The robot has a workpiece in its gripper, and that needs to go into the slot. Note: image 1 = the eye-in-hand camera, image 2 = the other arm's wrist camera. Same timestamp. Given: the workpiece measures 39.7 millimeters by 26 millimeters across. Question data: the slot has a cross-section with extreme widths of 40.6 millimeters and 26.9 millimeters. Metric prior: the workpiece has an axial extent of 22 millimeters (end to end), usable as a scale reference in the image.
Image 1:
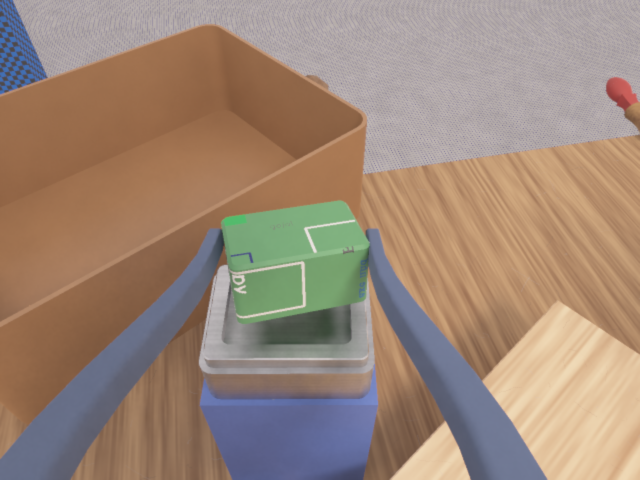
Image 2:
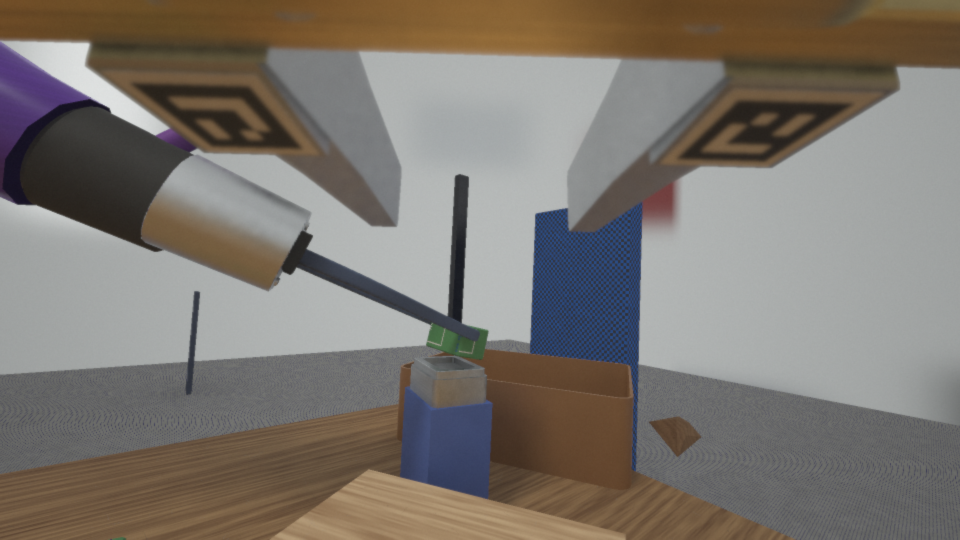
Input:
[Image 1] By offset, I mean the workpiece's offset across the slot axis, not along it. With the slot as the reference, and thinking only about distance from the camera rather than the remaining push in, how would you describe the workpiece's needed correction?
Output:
Closer to the camera
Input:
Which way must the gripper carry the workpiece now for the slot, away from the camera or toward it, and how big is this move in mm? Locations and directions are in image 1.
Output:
Toward the camera, 2.6 mm.
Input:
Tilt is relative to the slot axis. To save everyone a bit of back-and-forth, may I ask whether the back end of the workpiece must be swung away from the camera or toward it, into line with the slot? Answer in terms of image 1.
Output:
Toward
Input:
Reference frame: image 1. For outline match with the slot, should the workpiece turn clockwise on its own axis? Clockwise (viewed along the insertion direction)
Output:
yes
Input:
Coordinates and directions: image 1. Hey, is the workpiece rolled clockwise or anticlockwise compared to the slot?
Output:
anticlockwise
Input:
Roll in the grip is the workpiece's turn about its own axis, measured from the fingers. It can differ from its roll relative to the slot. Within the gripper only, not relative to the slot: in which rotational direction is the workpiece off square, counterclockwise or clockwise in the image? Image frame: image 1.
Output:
Counterclockwise
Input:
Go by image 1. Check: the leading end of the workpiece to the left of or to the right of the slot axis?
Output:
right
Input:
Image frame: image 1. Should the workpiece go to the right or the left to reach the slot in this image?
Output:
The left
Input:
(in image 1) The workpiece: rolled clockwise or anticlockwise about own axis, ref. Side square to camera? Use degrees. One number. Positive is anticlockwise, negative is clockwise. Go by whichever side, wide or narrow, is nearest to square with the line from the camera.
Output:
11
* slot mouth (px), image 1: [288, 308]
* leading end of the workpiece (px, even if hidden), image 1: [295, 286]
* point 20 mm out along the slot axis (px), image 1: [284, 269]
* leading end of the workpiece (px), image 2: [453, 352]
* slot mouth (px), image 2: [447, 362]
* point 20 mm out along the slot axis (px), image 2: [449, 335]
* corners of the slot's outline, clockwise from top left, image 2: [421, 358], [453, 356], [476, 367], [441, 369]
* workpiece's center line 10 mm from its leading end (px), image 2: [456, 339]
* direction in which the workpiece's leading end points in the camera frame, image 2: [-0.22, 0.96, -0.15]
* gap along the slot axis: 7.6 mm
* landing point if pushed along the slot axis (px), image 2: [452, 363]
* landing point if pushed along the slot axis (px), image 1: [296, 300]
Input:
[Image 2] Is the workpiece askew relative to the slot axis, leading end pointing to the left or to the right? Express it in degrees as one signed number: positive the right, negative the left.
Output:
-10
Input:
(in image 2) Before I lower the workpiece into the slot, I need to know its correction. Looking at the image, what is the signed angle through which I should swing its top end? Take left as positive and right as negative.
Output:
10°
